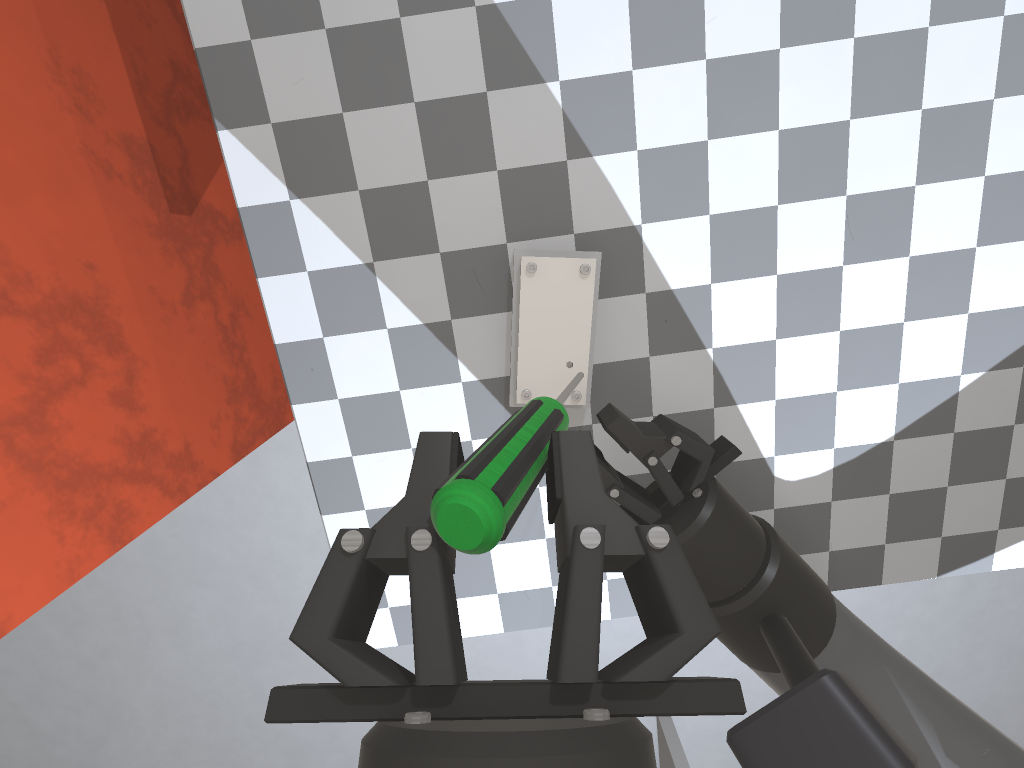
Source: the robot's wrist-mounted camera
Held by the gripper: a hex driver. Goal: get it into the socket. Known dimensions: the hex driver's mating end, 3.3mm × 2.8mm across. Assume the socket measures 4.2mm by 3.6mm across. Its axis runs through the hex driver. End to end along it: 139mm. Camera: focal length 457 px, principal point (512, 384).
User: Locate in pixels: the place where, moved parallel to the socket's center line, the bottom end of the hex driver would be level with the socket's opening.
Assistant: (571, 361)
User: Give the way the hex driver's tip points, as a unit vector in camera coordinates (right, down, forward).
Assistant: [0.32, -0.24, 0.92]
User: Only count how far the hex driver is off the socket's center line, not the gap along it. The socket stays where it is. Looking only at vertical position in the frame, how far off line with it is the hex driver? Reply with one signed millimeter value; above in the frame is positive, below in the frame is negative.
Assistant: +2 mm
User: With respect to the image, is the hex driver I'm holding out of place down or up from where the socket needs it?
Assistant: up
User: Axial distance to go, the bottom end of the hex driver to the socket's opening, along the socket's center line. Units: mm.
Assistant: Hard to tell from nearly end-on: roughly 20 to 46 mm. A side view would help.
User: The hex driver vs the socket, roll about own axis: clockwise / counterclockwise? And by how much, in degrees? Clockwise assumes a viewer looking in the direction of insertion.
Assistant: Unclear from this view: somewhere between 7 degrees clockwise and 34 degrees counterclockwise. A closer look or another angle would help.
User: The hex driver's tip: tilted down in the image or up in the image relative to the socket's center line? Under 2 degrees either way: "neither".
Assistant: neither
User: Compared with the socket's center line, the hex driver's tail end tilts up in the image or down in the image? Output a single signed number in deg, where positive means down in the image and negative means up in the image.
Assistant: 0
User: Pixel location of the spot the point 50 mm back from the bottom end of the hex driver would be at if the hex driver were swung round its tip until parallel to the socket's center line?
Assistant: (602, 405)
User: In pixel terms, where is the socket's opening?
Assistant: (569, 364)
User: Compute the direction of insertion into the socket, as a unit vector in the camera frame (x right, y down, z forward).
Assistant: [-0.02, -0.25, 0.97]
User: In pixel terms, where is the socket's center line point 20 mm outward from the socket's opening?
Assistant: (575, 373)
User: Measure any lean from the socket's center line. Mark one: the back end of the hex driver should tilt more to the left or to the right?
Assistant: right
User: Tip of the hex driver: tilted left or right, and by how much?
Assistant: Right by 19°
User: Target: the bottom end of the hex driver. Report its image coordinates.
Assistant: (581, 374)
